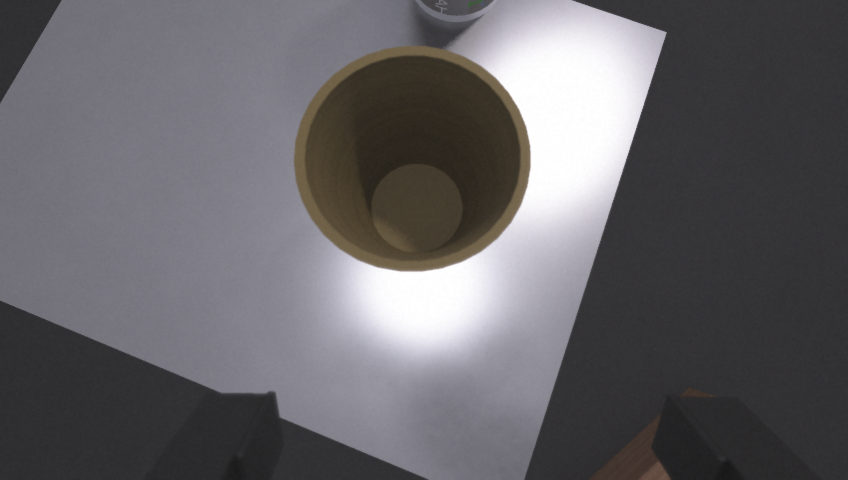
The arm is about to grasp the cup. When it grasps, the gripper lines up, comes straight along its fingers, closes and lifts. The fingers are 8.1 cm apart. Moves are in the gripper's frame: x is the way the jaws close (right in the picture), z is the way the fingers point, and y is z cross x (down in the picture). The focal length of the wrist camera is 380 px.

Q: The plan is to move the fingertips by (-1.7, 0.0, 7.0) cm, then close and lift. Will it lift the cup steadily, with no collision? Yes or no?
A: No

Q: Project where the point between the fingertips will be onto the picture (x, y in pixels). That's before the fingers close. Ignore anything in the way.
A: (406, 272)

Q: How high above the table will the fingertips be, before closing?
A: 4.6 cm
